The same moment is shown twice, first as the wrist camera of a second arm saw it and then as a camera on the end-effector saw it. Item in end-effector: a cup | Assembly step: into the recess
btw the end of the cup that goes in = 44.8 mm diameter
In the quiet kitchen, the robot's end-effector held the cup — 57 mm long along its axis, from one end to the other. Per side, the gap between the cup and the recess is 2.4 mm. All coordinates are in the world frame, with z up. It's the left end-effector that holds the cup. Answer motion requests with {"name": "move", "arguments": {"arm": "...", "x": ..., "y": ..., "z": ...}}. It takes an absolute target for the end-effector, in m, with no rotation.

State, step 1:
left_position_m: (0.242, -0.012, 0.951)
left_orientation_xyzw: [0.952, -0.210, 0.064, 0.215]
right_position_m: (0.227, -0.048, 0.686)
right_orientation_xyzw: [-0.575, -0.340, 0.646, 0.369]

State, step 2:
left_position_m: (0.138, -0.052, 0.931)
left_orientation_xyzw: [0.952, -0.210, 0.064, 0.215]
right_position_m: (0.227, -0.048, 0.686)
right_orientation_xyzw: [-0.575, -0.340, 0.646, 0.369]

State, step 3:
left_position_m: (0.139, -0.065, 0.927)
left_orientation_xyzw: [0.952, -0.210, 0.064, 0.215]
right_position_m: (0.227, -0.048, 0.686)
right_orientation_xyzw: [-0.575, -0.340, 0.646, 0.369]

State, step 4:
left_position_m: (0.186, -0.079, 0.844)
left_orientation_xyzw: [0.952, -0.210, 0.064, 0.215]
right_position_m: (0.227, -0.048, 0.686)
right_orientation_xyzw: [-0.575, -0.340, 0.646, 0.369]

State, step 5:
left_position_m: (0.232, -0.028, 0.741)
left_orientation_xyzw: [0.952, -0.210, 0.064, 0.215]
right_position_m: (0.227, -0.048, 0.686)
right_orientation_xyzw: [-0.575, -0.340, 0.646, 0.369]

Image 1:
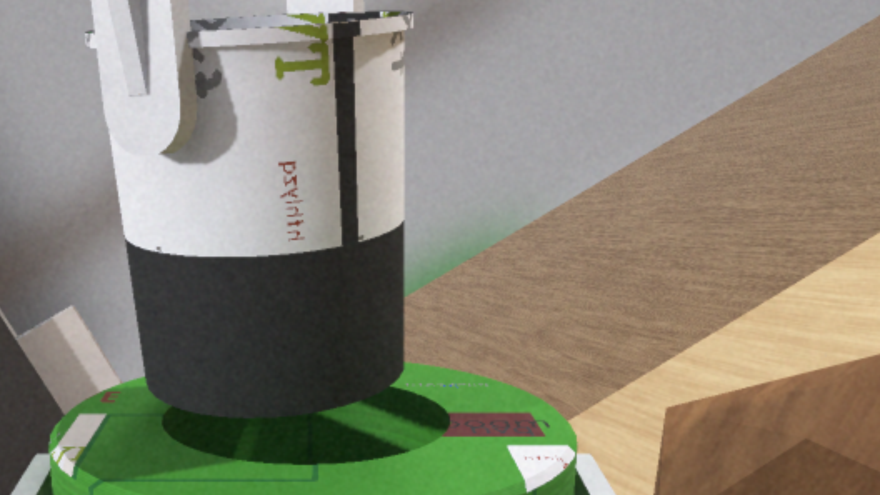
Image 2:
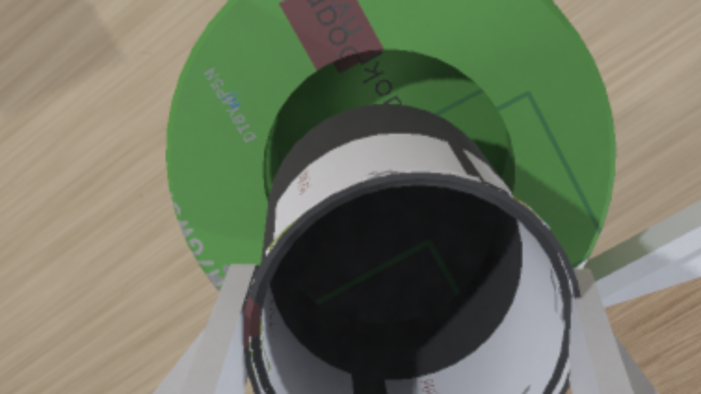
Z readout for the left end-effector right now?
0.741 m
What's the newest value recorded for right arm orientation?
[-0.575, -0.340, 0.646, 0.369]
